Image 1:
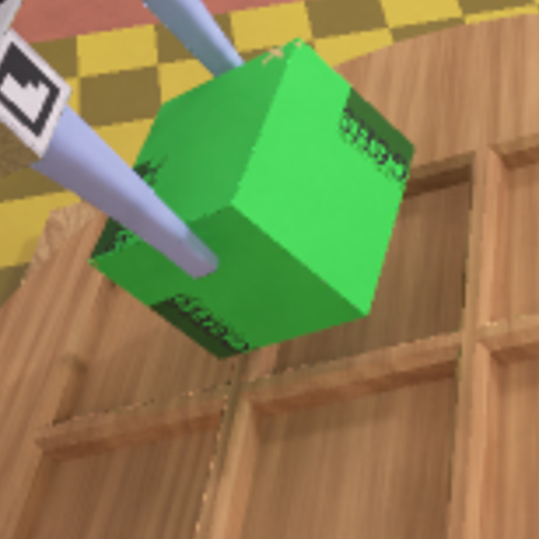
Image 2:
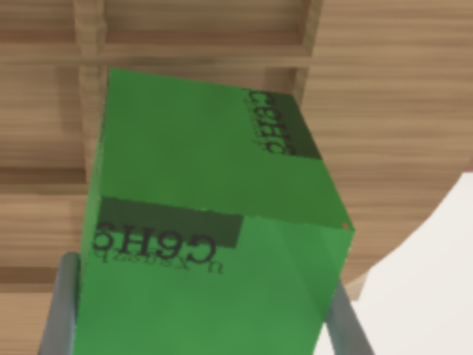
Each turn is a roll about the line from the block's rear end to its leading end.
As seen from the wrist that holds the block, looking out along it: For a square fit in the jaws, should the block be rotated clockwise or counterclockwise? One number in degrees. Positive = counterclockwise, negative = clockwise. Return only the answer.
9.5
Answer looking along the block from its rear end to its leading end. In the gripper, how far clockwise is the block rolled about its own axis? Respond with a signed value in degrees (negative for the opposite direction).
9.5
